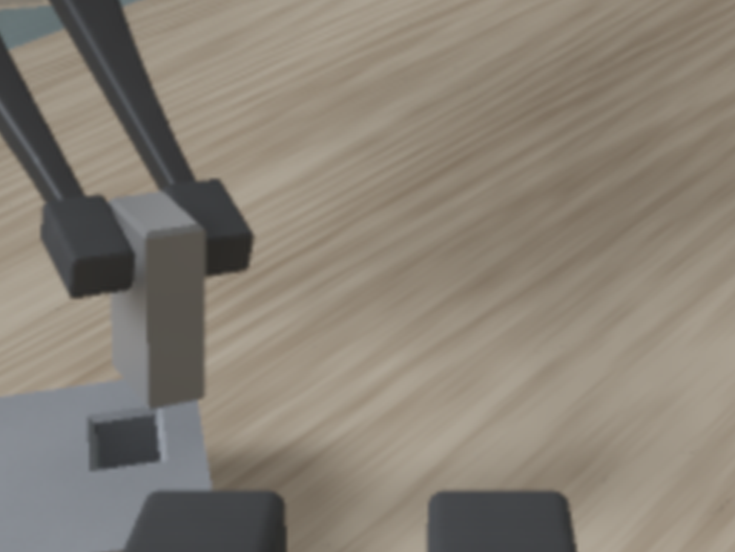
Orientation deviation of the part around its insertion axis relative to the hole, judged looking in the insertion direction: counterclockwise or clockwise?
counterclockwise
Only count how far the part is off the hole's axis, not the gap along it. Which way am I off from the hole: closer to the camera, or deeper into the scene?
Closer to the camera.
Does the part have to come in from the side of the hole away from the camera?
No
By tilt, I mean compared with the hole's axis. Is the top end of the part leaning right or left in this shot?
Right.
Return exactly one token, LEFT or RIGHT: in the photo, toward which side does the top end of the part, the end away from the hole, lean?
RIGHT
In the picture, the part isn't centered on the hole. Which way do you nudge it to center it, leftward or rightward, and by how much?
Leftward, 7 mm
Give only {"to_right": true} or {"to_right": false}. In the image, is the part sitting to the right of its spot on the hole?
{"to_right": true}
